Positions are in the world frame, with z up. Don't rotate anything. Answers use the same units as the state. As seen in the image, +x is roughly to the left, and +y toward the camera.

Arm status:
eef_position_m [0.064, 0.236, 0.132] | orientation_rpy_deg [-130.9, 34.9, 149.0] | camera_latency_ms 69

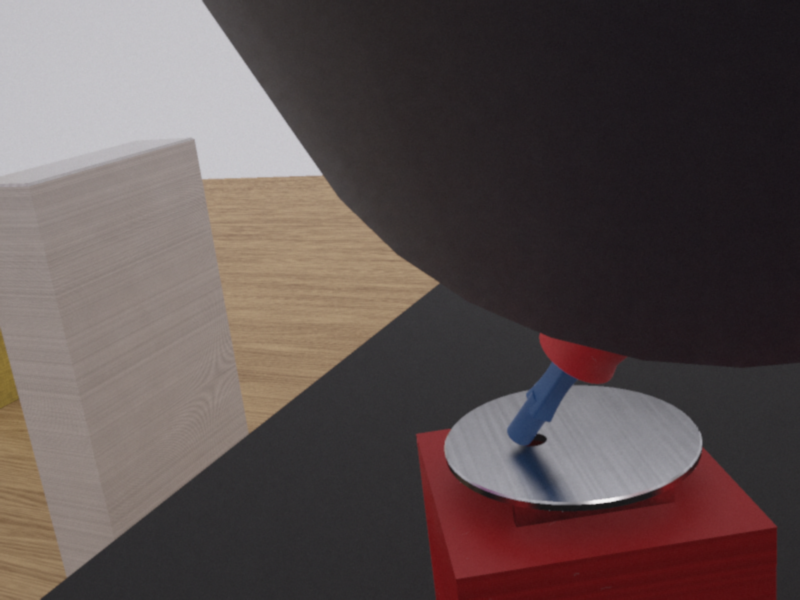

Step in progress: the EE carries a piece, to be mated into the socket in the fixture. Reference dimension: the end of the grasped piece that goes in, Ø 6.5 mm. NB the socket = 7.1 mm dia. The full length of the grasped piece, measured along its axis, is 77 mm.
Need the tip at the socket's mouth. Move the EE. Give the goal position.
[0.061, 0.235, 0.130]
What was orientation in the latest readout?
[-130.9, 34.9, 149.0]
